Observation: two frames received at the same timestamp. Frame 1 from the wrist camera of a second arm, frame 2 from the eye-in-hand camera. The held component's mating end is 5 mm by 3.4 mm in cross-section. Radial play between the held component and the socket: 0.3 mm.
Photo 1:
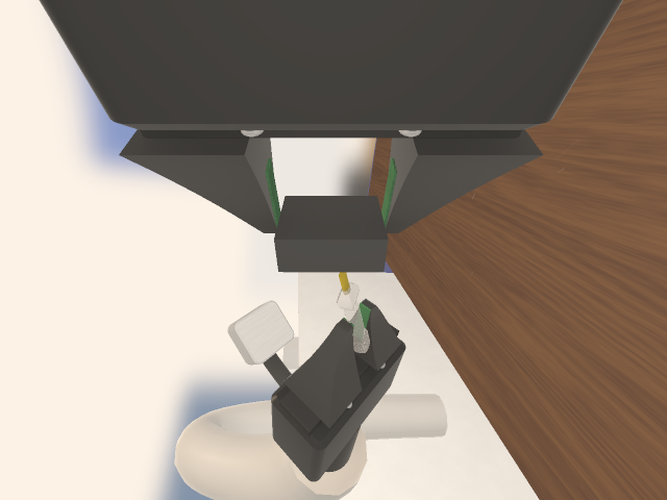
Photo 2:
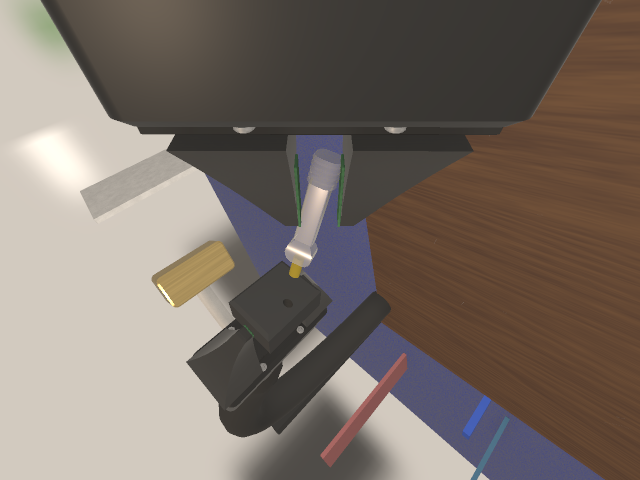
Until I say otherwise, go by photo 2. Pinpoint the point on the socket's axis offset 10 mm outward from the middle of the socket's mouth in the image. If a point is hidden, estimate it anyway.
(287, 292)
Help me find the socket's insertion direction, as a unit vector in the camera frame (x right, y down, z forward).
[-0.06, 0.69, 0.73]
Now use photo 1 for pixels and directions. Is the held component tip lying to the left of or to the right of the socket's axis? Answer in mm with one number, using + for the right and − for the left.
4.3
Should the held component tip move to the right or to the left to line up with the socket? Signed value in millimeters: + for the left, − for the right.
4.3
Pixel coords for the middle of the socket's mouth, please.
(333, 238)
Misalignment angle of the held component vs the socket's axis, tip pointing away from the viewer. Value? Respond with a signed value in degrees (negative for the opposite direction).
-4
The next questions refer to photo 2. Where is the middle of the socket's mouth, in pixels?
(287, 303)
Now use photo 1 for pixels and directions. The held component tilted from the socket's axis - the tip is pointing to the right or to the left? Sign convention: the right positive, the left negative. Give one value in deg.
-12
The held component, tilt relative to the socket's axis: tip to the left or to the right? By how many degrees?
Left, 12°
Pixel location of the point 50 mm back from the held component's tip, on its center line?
(358, 335)
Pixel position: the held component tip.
(342, 274)
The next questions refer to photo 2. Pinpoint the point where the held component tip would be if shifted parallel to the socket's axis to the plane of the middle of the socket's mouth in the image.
(293, 297)
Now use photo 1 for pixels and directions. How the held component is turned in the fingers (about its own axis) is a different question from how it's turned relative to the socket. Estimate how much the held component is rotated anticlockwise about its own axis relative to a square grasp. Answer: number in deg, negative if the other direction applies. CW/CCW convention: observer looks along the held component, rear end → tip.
-20
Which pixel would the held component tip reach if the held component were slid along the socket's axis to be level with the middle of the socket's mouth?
(343, 238)
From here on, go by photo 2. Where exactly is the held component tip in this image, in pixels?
(293, 275)
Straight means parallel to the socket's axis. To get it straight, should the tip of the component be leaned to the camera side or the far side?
Lean it 6° to the far side.
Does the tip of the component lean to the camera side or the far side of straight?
It leans to the camera side, by 6°.
